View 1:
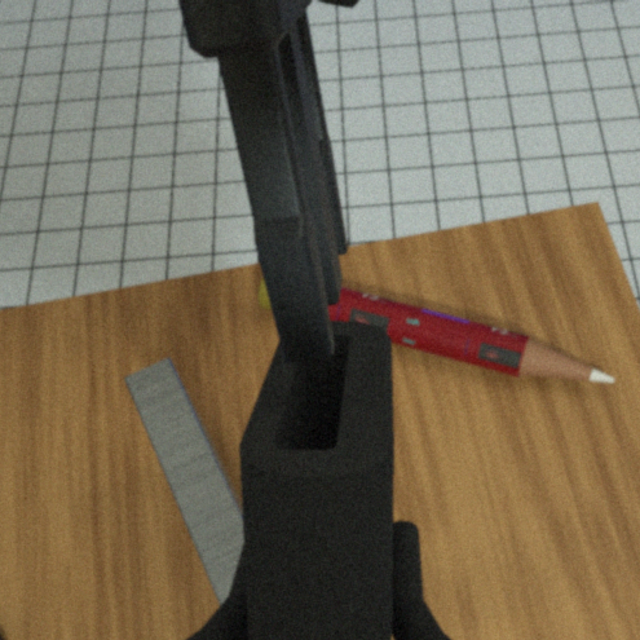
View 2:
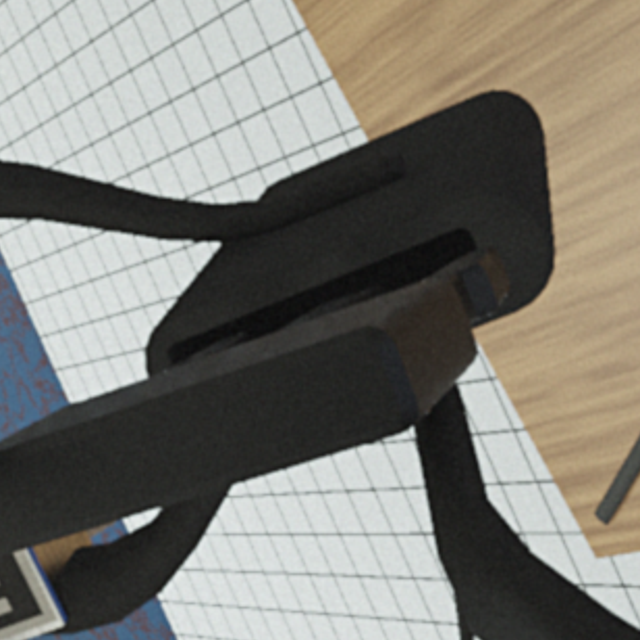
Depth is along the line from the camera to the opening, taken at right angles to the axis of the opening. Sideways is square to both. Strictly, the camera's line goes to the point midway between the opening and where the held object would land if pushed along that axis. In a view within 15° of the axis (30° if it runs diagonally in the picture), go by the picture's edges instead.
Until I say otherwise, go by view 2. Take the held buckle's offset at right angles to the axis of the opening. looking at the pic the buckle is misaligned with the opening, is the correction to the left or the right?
to the left

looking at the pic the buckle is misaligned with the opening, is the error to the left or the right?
to the right

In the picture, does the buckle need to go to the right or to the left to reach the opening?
It needs to go to the left.

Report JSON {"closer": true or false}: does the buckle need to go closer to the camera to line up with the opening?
{"closer": false}

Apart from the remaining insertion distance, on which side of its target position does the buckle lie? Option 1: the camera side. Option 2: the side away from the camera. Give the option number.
1

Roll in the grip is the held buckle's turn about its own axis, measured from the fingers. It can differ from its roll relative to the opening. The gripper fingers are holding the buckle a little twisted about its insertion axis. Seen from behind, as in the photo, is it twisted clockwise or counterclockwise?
Counterclockwise

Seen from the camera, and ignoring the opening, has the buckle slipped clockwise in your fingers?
No

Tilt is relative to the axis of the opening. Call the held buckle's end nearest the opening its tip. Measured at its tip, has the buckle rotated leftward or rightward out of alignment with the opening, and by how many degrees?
Rightward, 12°
